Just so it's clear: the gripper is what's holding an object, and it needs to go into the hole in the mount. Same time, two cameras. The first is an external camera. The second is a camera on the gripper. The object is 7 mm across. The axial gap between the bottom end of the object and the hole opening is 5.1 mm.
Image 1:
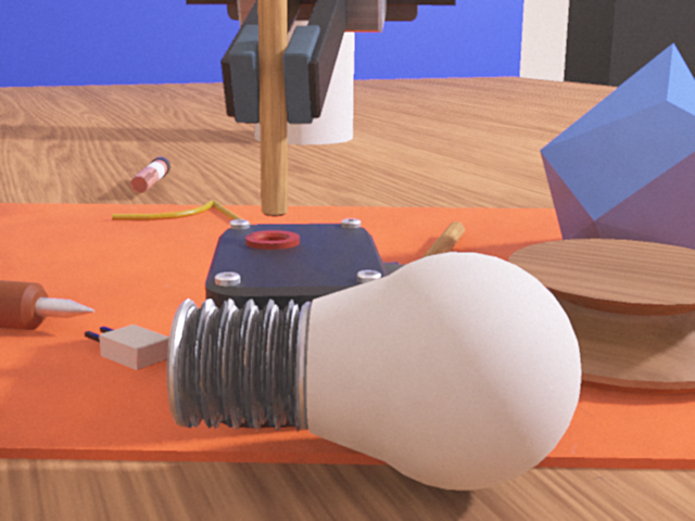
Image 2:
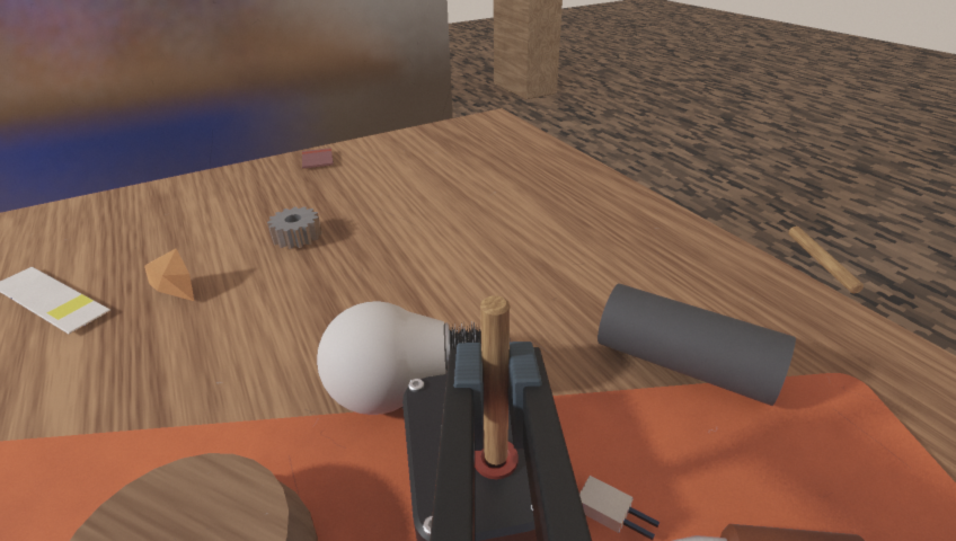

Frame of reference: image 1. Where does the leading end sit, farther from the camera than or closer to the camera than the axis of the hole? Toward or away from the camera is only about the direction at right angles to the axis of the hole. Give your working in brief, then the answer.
Image 1: leading end at (274, 214), hole at (272, 236)
Image 2: leading end at (496, 456), hole at (495, 456)
Let g be the gap along the axis, d the offset away from image 1's camera, and s the offset to the right in image 1
s ≈ 0.7 mm
In image 1 it looks 5.7 mm out along the axis: 0.97 g + 0.24 d = 5.7
In image 2 it looks 0.0 mm out along the axis: 0.58 g - 0.79 d - 0.18 s = 0.0
Solving: g = 5.0 mm, d = 3.5 mm
Final answer: farther
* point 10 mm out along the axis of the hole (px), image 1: (271, 198)
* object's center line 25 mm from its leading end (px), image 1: (273, 118)
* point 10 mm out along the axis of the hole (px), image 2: (495, 435)
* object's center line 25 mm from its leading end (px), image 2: (495, 401)
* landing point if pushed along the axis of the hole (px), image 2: (496, 466)
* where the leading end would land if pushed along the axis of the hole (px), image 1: (274, 233)
